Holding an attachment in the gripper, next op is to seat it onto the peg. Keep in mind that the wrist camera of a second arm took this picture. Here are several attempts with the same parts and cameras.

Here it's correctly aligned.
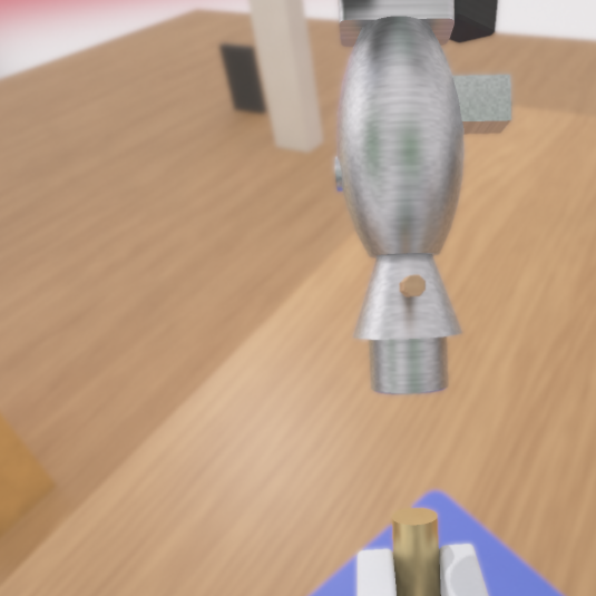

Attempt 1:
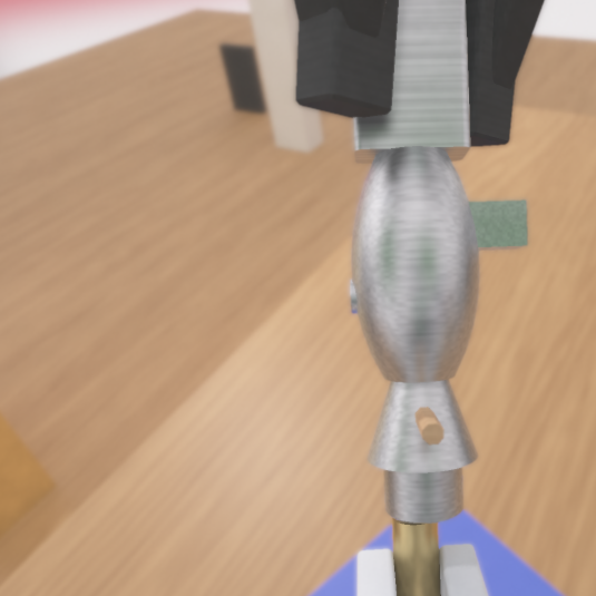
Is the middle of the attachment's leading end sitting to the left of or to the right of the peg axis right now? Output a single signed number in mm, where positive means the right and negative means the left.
1.5
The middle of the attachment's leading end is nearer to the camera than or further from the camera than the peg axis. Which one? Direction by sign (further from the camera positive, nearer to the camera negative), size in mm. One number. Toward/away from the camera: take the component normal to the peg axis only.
-1.2
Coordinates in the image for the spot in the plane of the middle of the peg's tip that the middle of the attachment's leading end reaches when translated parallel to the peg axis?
(424, 518)

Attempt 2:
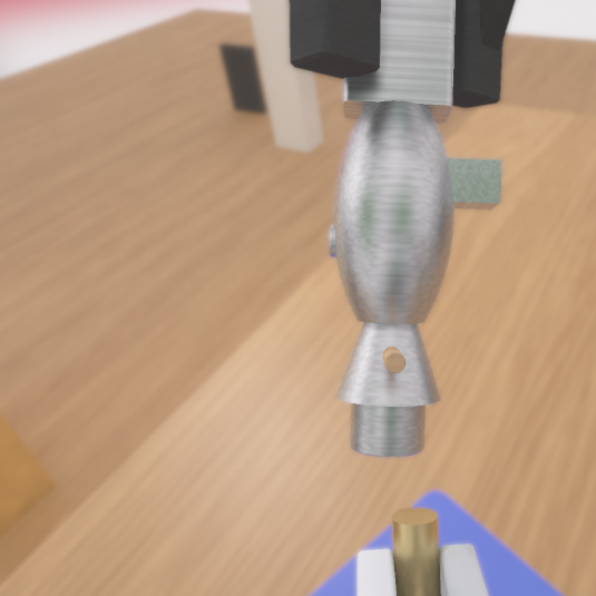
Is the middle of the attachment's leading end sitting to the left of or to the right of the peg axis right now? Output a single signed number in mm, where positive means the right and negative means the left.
-3.8
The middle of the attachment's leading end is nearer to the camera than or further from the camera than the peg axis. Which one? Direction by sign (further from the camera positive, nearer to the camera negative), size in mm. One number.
3.7
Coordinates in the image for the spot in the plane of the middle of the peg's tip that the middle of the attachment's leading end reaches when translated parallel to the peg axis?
(389, 507)

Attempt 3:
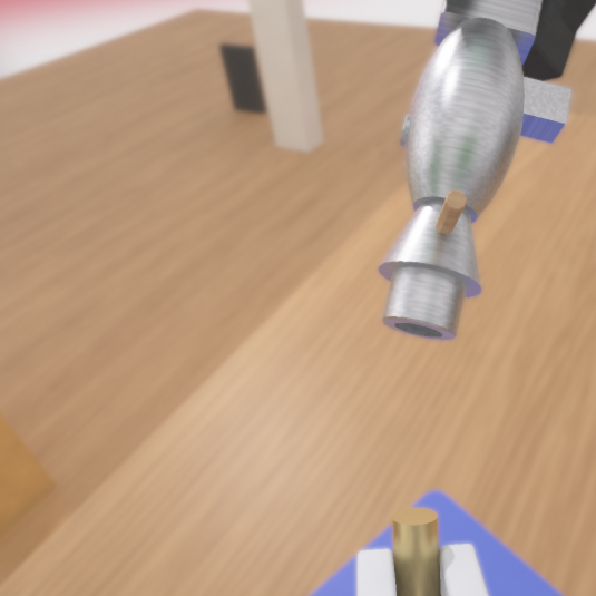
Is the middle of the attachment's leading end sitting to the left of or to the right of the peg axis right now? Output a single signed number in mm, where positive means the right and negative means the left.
1.7
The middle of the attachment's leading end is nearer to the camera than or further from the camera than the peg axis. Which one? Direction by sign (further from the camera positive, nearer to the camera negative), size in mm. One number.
2.4
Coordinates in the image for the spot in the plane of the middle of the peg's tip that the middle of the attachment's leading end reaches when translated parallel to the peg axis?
(425, 509)

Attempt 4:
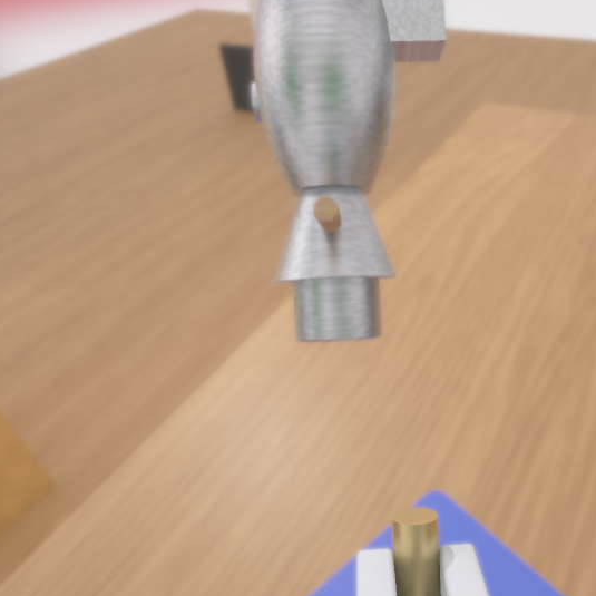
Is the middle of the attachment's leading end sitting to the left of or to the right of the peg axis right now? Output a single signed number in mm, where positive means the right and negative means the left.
-9.7
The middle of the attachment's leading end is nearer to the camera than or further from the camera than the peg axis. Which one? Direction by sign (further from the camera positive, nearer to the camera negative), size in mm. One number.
-6.9
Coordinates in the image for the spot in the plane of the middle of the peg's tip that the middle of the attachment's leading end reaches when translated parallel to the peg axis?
(348, 538)

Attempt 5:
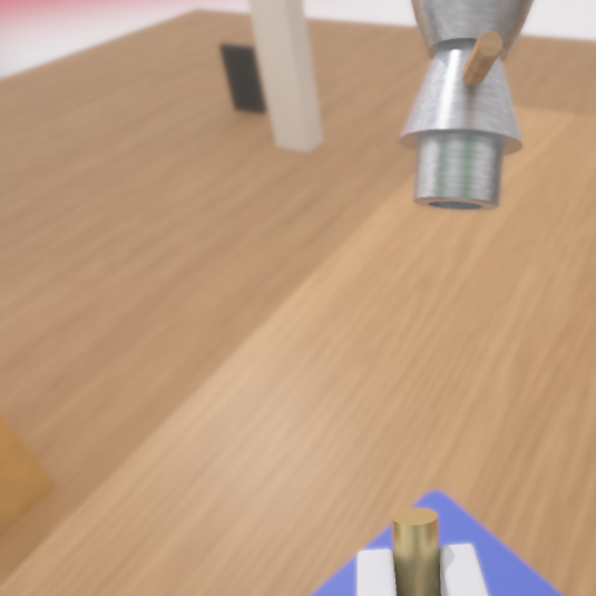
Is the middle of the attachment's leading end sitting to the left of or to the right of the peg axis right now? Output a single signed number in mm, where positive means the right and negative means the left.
7.5
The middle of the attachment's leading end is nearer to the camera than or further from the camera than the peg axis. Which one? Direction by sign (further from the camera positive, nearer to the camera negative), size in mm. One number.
-6.6
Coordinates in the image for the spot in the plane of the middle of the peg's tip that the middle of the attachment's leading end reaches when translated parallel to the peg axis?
(467, 533)
